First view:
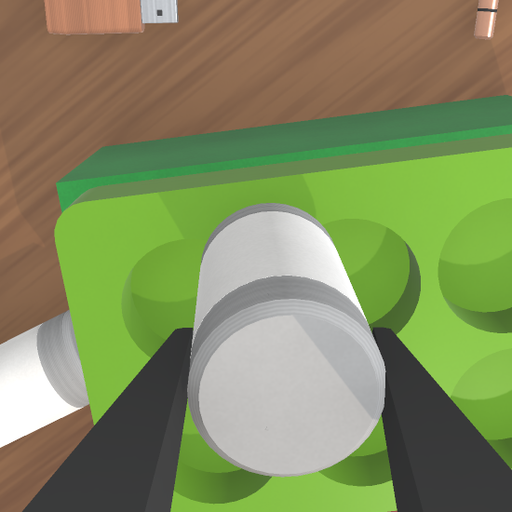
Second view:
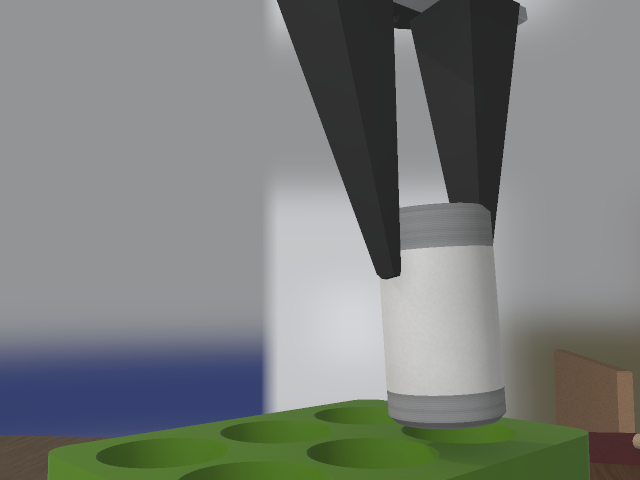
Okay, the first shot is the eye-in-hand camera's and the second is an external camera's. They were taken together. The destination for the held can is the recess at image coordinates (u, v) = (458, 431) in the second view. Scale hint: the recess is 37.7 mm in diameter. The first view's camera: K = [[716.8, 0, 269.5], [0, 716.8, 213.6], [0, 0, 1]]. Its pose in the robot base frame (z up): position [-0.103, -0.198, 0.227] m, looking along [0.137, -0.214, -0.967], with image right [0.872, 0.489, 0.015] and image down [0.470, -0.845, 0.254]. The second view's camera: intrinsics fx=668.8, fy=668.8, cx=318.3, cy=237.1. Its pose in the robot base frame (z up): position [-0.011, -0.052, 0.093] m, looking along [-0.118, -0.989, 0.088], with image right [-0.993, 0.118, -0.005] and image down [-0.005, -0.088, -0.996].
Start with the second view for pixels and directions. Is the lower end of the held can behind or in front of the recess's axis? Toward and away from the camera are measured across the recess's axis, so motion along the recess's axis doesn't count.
in front
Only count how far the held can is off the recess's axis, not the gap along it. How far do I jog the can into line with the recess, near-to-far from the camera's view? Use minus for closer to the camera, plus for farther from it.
+24.5 mm
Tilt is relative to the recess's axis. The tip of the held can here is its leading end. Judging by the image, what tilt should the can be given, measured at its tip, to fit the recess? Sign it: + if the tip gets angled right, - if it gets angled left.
-3°
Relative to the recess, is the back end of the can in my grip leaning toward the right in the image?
No
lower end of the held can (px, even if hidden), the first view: (269, 266)
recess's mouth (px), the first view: (192, 306)
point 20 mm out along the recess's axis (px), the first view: (184, 338)
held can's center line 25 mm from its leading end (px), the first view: (275, 307)
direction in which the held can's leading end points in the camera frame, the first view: [-0.05, -0.29, 0.96]
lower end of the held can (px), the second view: (447, 418)
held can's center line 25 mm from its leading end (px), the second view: (440, 333)
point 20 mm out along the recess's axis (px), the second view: (457, 369)
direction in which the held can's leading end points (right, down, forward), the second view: [0.06, 0.99, -0.09]
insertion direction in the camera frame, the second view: [0.01, 1.00, -0.09]
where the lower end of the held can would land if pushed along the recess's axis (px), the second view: (447, 447)
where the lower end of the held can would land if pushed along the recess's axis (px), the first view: (268, 256)
